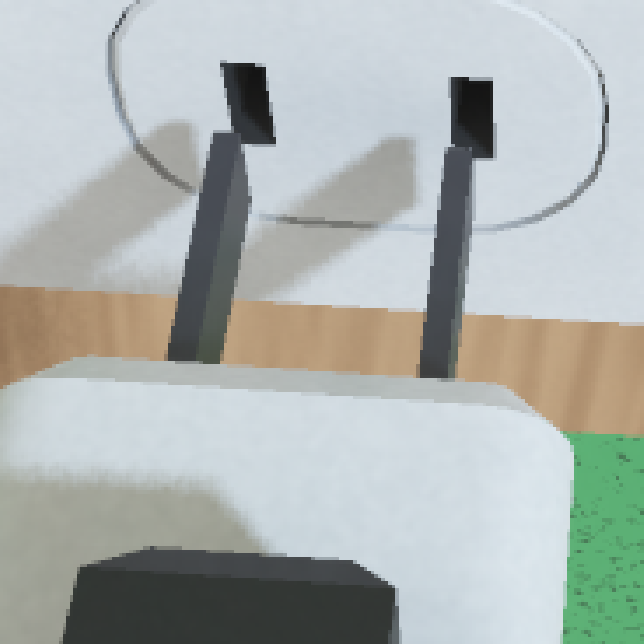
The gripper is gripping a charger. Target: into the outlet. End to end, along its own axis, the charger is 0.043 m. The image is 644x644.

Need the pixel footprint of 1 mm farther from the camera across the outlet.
11.0
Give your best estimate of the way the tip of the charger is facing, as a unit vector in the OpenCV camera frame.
[0.03, -0.81, 0.58]
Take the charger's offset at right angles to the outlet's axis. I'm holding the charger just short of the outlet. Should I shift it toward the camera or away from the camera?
I should shift it toward the camera.
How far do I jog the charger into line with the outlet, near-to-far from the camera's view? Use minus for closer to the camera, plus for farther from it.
-1 mm
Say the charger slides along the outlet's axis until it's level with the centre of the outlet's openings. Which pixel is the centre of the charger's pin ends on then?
[355, 120]
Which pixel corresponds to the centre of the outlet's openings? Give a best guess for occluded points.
[361, 112]
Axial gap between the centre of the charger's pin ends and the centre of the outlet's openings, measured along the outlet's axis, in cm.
0.4 cm
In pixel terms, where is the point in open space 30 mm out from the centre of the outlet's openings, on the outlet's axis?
[284, 592]
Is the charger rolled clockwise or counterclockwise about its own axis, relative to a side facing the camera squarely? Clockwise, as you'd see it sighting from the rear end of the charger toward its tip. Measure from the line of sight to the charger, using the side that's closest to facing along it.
counterclockwise
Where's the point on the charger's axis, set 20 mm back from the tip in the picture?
[297, 485]
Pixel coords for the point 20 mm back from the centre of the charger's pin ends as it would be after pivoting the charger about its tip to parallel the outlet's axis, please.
[297, 482]
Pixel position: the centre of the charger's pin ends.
[347, 169]
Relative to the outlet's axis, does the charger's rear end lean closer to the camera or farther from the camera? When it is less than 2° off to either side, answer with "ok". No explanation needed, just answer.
ok
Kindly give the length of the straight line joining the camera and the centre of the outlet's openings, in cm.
11.6 cm
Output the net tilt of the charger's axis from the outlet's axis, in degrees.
1°
